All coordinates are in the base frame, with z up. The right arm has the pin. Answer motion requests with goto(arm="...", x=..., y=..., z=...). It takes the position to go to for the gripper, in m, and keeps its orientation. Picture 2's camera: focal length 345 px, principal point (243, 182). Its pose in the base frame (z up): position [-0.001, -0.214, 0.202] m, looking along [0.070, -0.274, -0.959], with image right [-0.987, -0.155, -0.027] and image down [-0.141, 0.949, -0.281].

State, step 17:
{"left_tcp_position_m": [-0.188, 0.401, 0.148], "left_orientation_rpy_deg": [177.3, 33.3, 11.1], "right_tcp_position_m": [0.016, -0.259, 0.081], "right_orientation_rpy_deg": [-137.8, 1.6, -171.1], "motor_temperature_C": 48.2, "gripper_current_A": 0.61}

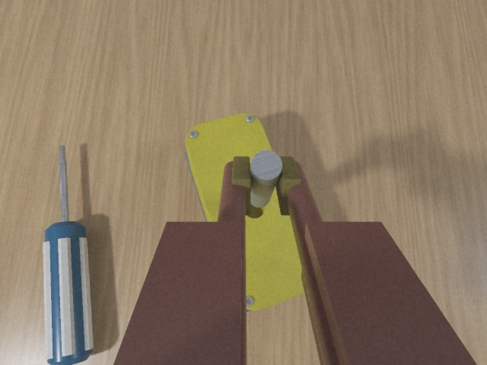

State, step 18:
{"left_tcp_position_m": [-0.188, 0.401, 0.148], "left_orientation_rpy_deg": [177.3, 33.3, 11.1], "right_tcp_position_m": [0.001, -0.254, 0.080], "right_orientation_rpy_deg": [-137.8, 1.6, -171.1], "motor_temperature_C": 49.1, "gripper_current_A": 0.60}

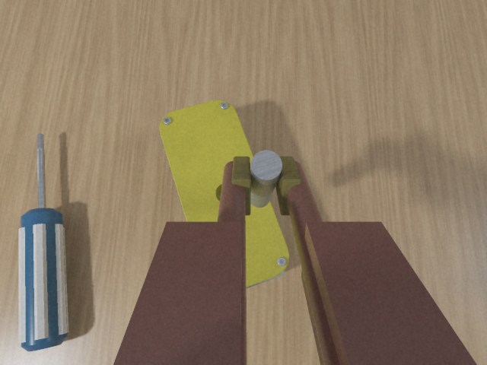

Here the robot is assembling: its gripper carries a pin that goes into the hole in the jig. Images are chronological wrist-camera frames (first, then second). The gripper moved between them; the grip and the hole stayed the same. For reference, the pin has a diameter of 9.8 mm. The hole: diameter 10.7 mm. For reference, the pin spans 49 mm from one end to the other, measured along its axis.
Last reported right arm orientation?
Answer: [-137.8, 1.6, -171.1]
